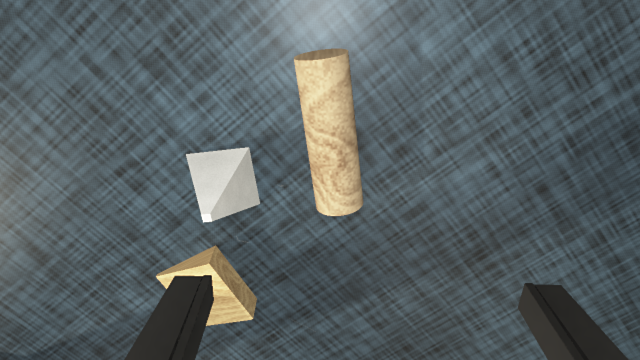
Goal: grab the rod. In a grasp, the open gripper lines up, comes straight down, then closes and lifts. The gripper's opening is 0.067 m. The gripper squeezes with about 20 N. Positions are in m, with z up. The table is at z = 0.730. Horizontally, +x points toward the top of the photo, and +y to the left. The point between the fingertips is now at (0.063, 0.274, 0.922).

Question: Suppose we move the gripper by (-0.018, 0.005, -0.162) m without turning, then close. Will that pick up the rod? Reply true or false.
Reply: false
